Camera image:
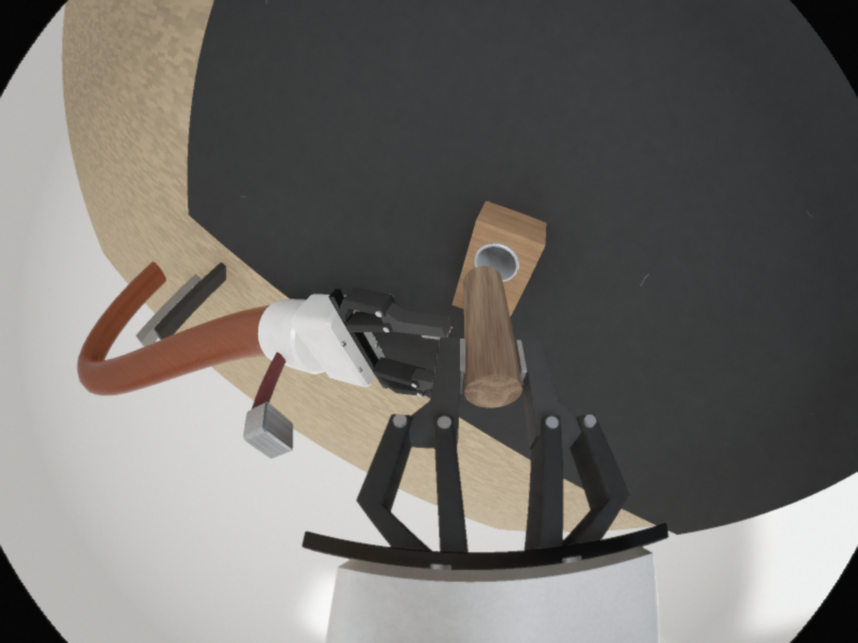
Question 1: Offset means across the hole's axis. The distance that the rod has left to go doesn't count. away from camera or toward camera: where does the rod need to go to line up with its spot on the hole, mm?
toward camera, 8.2 mm
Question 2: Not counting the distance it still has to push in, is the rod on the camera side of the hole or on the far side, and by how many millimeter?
On the far side, 8.2 mm.
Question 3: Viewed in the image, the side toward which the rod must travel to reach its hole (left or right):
Right
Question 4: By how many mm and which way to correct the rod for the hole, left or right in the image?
4.0 mm right
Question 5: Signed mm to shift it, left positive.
-4.0 mm
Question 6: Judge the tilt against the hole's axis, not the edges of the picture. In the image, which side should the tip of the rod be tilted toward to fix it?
Right
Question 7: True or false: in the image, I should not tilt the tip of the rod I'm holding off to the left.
True
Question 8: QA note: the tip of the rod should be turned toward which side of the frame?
Right
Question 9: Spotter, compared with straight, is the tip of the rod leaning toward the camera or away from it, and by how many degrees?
Away from the camera, 7°
